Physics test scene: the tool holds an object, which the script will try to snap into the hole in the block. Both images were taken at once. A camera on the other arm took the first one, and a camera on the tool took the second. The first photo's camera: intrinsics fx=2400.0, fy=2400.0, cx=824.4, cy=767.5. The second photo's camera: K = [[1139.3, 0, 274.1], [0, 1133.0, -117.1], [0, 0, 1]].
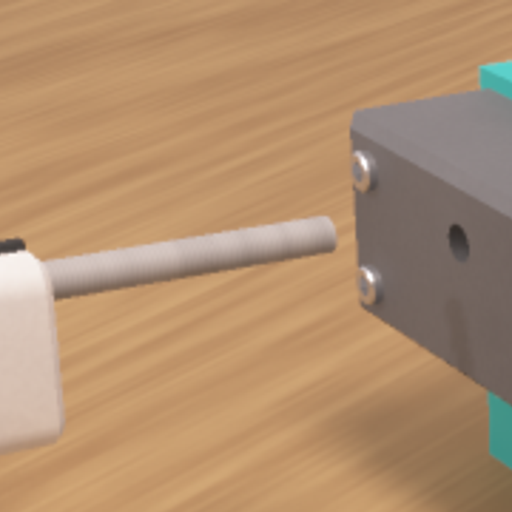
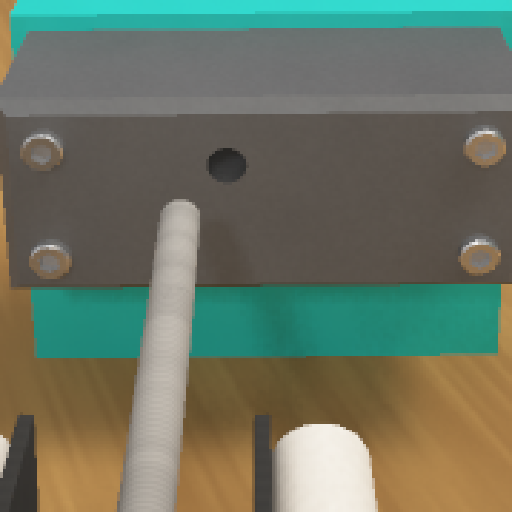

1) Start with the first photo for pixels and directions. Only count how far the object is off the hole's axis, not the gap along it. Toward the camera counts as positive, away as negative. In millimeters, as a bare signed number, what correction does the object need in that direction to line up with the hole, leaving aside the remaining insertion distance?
3.0

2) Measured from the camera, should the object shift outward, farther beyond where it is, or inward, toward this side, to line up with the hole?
Inward

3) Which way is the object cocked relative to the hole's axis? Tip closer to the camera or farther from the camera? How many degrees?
Farther, 1.2°
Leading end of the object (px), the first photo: (327,234)
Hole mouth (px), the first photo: (458,243)
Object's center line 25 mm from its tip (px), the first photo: (116,270)
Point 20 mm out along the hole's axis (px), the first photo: (300,276)
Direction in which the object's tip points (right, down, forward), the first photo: [0.78, -0.28, 0.57]
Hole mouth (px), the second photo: (226,165)
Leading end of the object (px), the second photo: (180,218)
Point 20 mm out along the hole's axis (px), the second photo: (220,272)
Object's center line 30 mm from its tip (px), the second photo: (155,430)
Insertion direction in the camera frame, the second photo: [-0.01, -0.28, 0.96]
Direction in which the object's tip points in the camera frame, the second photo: [-0.02, -0.25, 0.97]
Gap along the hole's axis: 14.2 mm
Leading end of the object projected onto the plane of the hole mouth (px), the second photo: (189,147)
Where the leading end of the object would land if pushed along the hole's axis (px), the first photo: (439,212)

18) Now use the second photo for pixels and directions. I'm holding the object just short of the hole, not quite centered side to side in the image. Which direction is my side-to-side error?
Leftward.

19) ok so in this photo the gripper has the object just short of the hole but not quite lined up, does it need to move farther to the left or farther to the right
farther to the right

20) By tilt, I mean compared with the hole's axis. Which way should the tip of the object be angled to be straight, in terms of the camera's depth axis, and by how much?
Toward the camera, 1.8°

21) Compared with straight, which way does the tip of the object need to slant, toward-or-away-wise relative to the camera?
Toward the camera
